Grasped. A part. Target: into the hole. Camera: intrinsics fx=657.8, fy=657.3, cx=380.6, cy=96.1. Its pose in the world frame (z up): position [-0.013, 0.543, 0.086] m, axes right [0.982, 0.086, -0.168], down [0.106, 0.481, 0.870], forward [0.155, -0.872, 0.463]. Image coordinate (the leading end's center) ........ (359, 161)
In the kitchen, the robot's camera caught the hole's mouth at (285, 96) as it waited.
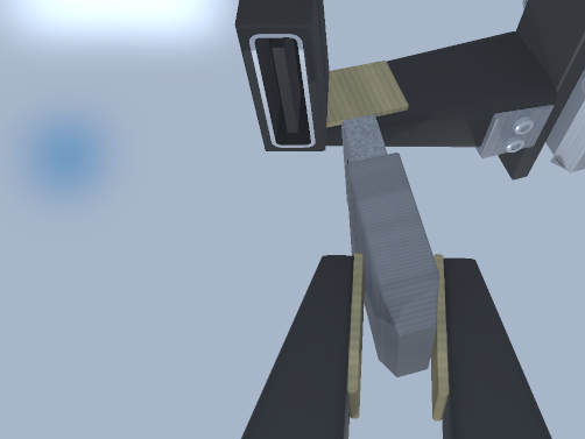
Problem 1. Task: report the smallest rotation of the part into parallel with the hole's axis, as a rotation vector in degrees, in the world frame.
[3, -5, 12]
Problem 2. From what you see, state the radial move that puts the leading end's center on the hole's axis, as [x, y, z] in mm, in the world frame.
[-17.5, 7.5, -17.1]
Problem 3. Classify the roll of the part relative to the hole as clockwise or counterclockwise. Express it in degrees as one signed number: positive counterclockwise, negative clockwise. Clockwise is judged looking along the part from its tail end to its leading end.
0
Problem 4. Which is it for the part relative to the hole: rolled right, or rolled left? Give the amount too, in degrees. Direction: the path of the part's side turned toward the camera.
0°
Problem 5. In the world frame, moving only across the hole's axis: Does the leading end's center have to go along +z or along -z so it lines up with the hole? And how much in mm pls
17.1 mm -z
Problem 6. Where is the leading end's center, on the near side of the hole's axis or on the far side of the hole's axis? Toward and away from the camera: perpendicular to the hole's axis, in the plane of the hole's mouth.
Far side
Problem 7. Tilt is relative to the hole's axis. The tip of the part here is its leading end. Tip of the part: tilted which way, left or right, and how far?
14° to the left
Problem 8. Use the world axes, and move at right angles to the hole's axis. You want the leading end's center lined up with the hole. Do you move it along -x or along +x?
-x
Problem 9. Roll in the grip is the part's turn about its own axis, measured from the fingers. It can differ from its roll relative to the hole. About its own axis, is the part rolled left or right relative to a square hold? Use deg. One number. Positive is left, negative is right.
0
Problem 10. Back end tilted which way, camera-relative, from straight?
Toward the camera.
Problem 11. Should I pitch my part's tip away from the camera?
No.
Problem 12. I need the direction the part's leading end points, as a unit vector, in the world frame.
[-0.23, -0.91, -0.34]
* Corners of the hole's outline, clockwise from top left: (253, 37), (296, 37), (311, 145), (276, 145)
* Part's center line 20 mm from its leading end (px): (383, 244)
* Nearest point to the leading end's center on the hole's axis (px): (285, 101)
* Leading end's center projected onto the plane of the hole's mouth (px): (360, 157)
